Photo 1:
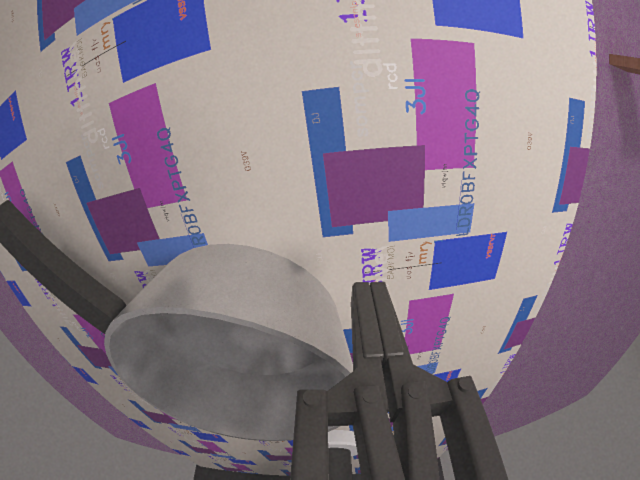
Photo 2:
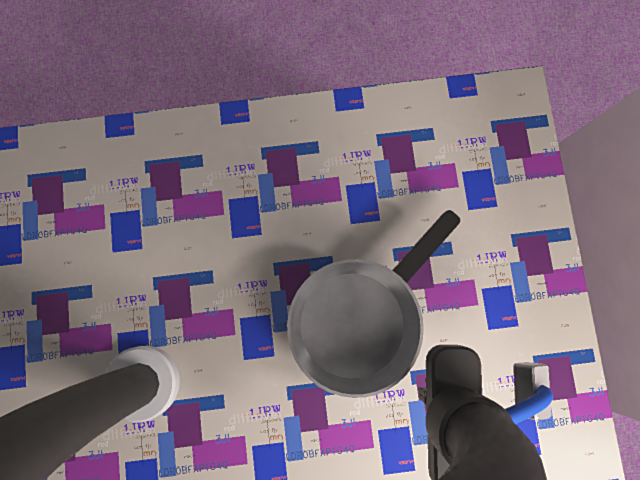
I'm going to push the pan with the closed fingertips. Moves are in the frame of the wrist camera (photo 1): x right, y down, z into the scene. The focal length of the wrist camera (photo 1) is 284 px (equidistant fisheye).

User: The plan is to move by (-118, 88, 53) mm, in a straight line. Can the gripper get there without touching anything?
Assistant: No.
